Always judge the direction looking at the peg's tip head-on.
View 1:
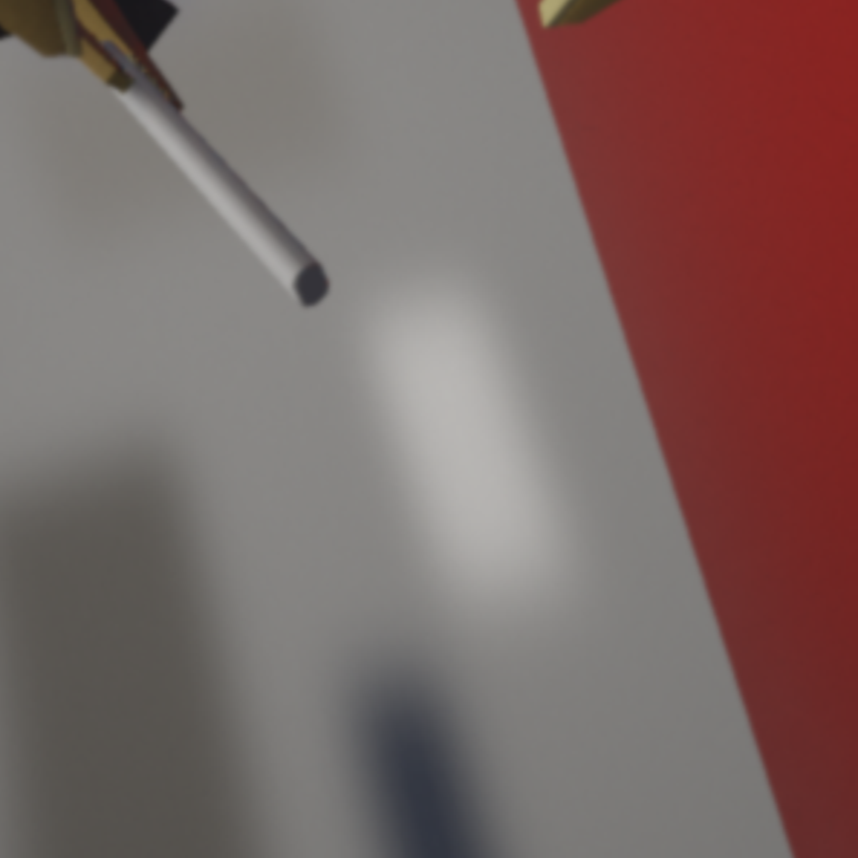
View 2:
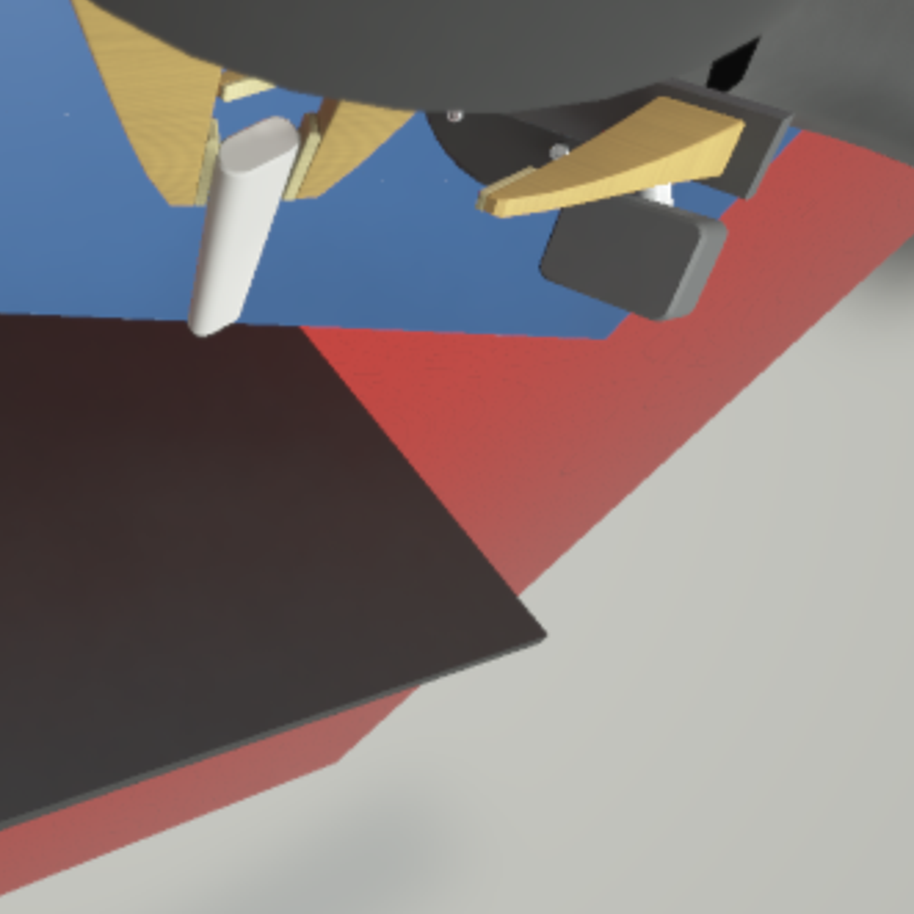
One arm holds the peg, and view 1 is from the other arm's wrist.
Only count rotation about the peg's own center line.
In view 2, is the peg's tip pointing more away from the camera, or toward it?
away

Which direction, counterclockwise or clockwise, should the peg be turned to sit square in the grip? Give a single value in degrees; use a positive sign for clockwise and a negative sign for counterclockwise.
-24
